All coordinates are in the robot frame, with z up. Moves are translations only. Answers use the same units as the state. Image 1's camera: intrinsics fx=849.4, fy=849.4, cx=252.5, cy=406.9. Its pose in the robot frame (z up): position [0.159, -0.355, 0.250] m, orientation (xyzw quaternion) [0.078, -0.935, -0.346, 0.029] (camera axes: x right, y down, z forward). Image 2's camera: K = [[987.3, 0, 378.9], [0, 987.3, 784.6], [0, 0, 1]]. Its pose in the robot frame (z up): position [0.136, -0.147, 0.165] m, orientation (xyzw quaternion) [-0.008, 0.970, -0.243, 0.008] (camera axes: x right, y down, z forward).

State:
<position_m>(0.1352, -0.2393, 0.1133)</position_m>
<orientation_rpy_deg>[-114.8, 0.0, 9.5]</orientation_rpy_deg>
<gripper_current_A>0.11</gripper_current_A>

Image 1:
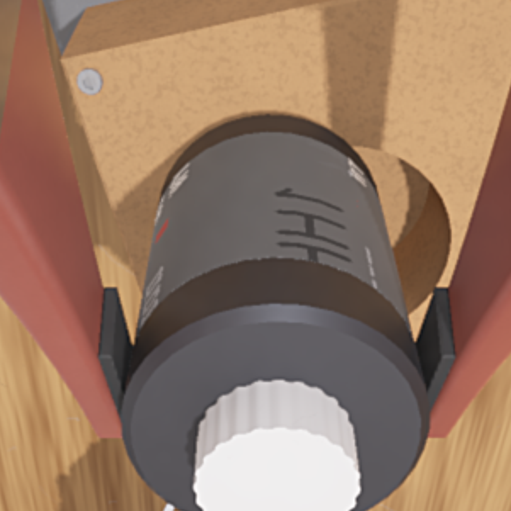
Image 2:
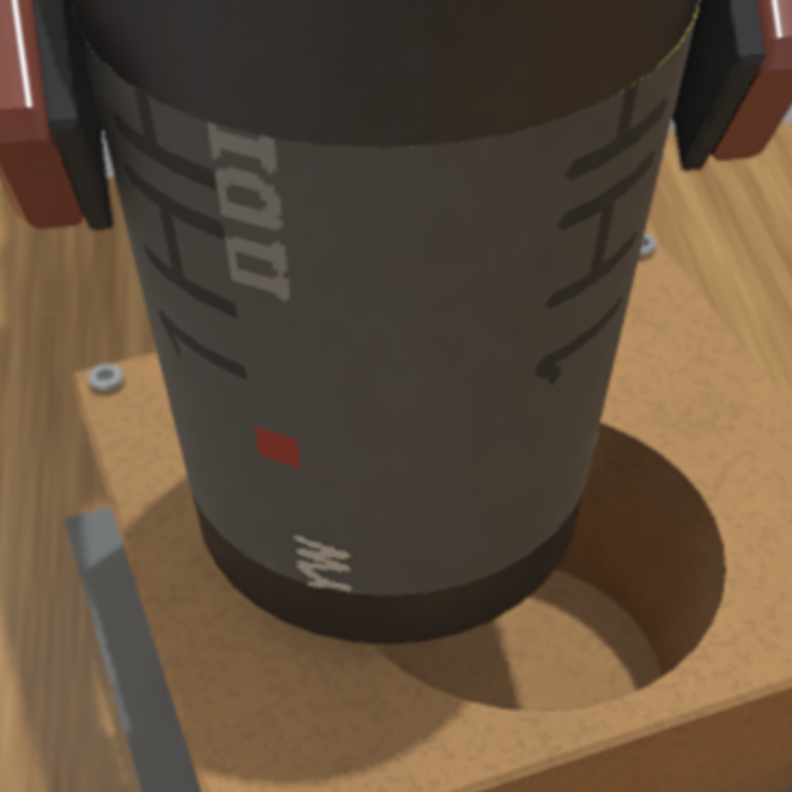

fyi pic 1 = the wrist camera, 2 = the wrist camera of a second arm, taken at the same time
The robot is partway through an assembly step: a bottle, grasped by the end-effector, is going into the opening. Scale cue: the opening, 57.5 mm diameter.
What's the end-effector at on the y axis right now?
-0.2393
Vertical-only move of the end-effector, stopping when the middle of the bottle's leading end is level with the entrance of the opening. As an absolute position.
(0.1352, -0.2393, 0.1113)
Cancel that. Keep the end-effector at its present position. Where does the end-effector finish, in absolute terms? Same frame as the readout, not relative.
(0.1352, -0.2393, 0.1133)
